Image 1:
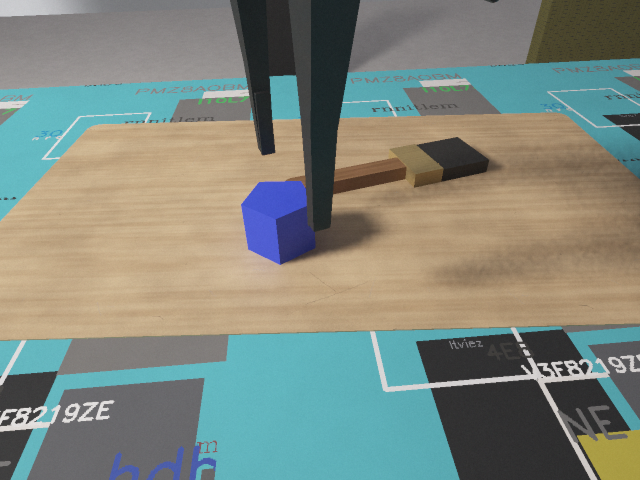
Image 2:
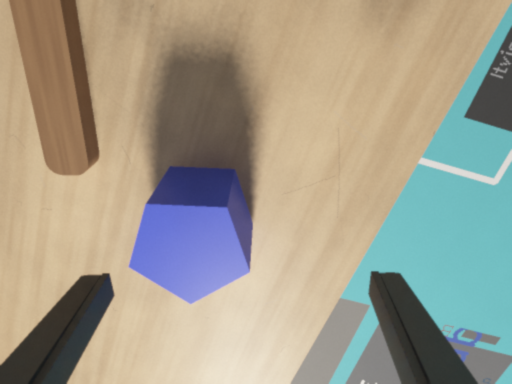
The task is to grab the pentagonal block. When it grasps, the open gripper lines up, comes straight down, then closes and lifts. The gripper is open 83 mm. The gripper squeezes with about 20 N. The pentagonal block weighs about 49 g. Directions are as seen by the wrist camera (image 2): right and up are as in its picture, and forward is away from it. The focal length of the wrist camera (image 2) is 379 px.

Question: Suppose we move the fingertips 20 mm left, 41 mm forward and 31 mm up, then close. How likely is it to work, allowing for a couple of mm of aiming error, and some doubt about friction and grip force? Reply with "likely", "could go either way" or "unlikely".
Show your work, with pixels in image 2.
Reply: Open fingertips: [102, 189] and [294, 186]
Their height above the table: 9 mm
Way in: clear.
The fingers overlap it by 29 mm from their tips.
Width at the pads: 35 mm
Once gripped, the pads press on it about 20° from head-on.
Weight: about 49 g
Center of mass: [196, 227], 14 mm horizontally from the middle of where it's gripped
The pads can hold that.
Answer: likely
